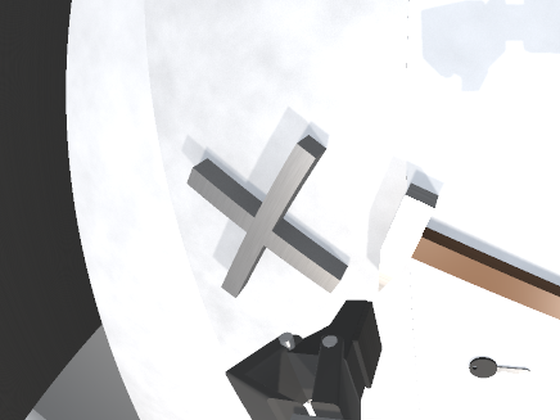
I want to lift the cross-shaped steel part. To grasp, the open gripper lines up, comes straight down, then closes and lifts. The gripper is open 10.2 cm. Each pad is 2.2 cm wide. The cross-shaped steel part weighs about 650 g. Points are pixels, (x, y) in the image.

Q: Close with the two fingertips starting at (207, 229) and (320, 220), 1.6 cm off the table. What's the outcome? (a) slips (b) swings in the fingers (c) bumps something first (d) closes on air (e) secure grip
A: e
